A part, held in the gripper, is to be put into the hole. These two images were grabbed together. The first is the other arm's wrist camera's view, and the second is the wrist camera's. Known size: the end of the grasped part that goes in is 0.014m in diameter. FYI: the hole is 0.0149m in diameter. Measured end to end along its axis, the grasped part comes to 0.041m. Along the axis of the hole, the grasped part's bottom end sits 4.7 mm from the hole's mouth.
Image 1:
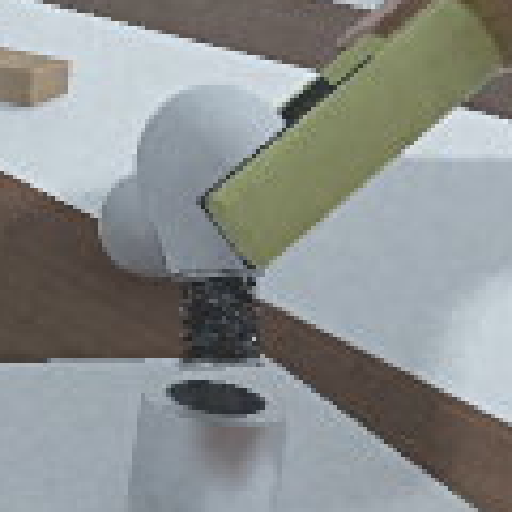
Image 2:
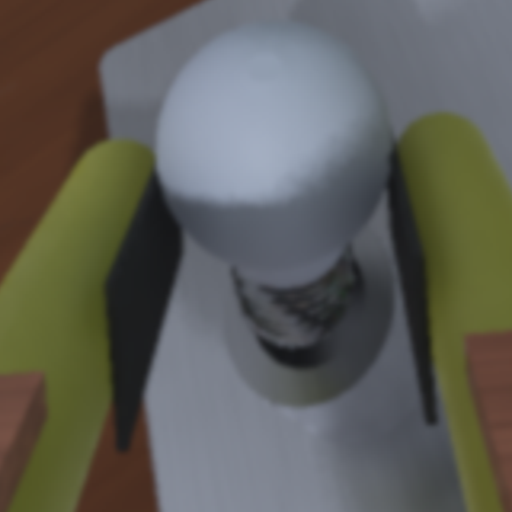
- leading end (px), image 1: (221, 366)
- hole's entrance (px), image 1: (216, 397)
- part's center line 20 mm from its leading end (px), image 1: (217, 229)
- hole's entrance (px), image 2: (307, 299)
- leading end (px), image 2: (295, 287)
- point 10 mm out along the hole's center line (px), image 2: (275, 270)
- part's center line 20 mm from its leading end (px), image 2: (282, 192)
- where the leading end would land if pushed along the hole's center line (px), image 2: (310, 301)
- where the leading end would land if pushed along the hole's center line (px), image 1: (217, 396)
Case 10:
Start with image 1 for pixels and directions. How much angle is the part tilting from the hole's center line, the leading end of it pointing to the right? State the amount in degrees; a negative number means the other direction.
11
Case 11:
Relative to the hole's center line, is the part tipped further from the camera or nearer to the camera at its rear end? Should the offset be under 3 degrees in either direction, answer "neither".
further
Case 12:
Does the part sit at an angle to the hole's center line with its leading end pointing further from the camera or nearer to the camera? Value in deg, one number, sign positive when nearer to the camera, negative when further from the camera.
16
